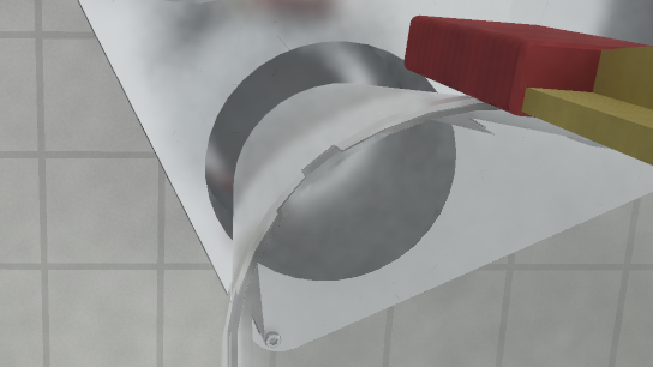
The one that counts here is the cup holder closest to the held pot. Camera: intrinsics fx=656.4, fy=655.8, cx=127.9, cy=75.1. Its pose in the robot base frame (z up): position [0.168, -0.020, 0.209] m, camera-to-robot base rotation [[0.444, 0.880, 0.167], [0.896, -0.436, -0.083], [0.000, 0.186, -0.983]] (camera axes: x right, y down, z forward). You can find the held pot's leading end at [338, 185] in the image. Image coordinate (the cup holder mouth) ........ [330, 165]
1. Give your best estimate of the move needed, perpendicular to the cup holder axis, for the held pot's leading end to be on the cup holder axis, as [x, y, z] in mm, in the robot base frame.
[-4.4, 0.7, 0.0]
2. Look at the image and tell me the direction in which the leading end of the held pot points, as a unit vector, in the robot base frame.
[0.00, 0.00, -1.00]
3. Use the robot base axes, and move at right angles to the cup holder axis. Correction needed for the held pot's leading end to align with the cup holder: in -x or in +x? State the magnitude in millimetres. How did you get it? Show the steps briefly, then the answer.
Move right ≈ -1.4 mm, along [0.44, 0.90, 0.00]
Move down in the image ≈ -4.3 mm, along [0.90, -0.44, 0.00]
x: -1.4 × 0.44 + -4.3 × 0.9 = -4.5 mm
Answer: 4.5 mm -x
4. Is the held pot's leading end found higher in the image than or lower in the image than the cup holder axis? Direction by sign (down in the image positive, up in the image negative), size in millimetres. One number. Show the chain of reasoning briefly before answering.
Leading end at [338, 185], cup holder at [330, 165]
Gap along the axis ≈ 2.6 mm
Pushed straight in, it lands at [334, 181]
Its miss has a component of 16.5 px down in the image
Scale that way ≈ 3.84 px/mm
Offset = 16.5 / 3.84 = 4.3 mm
Answer: 4.3
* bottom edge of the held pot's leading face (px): [332, 281]
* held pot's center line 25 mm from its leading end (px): [375, 227]
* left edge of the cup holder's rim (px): [205, 165]
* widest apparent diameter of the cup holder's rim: 254 px
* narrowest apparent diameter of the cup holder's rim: 234 px
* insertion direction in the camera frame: [0.00, -0.19, 0.98]
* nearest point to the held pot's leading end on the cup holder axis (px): [333, 168]
